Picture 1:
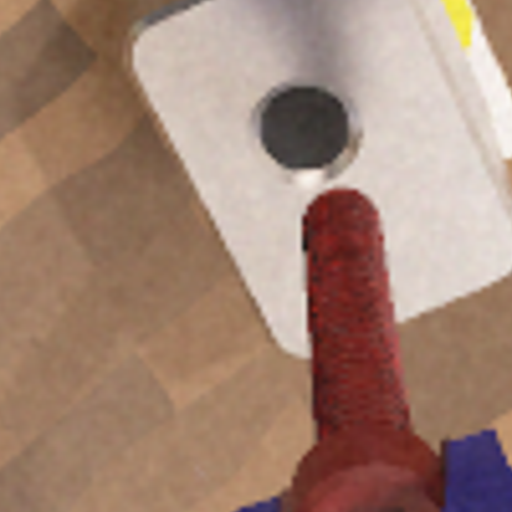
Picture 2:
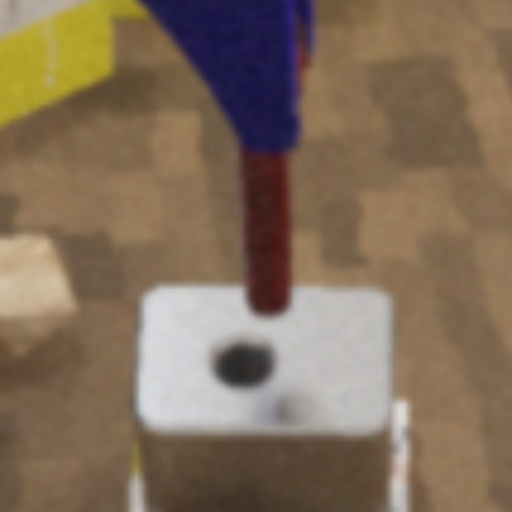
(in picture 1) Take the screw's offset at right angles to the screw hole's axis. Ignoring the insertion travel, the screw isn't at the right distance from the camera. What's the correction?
Bring it closer to the camera.

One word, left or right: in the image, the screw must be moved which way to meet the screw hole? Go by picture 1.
left
